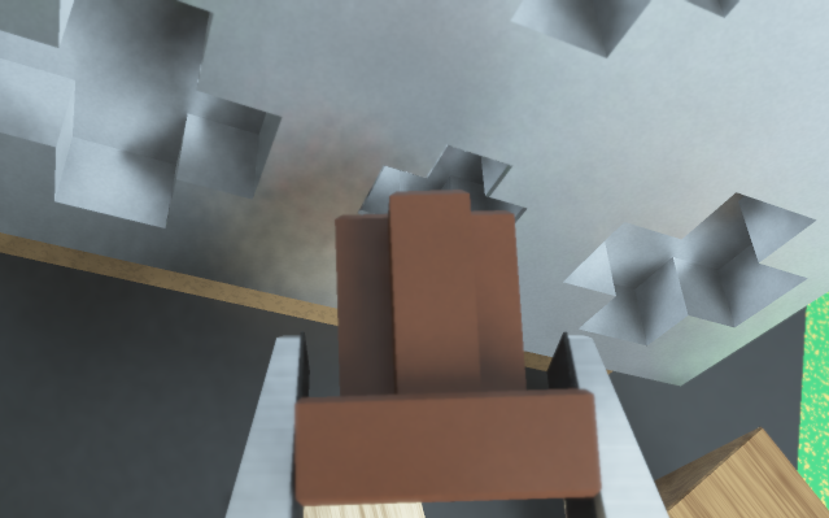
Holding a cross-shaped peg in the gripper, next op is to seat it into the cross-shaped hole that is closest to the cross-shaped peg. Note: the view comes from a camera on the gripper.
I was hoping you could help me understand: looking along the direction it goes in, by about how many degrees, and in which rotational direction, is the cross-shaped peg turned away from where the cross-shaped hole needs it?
21.4° counterclockwise

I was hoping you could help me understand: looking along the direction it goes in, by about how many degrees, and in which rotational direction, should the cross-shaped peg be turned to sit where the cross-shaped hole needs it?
21.4° clockwise

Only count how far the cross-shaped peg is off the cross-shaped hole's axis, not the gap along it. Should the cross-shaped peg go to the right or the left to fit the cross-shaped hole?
It should go to the right.

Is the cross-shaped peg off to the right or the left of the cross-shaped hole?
It's off to the left.

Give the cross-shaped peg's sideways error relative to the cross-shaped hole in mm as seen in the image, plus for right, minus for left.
-4.2 mm

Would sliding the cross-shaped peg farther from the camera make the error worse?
No

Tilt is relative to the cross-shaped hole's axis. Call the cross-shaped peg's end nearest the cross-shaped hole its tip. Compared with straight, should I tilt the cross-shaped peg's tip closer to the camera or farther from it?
Farther from the camera.

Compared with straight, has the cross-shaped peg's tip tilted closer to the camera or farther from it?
Closer to the camera.
